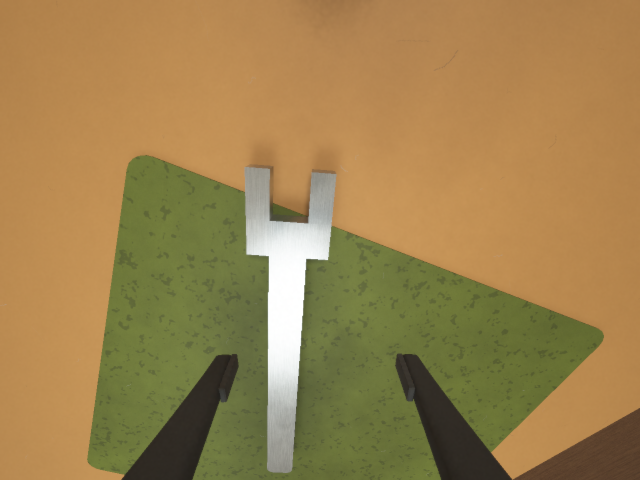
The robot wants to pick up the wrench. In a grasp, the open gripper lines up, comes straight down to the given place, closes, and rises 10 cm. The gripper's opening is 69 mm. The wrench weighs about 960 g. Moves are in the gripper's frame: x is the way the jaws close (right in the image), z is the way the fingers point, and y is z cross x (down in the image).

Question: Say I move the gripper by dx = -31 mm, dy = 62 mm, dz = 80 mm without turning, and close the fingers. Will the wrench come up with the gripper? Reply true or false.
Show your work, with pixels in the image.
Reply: Open fingertips: (235, 339) and (321, 339)
Their height above the table: 8 mm
Way in: clear.
The fingers overlap it by 7 mm from their tips.
Width at the pads: 24 mm
Once gripped, the pads press on it head-on.
Weight: about 960 g
Center of mass: (285, 340), 1 mm horizontally from the middle of where it's gripped
The pads can hold that.
Answer: true

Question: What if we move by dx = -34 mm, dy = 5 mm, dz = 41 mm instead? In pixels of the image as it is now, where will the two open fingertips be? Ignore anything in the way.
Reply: (200, 310) and (318, 310)
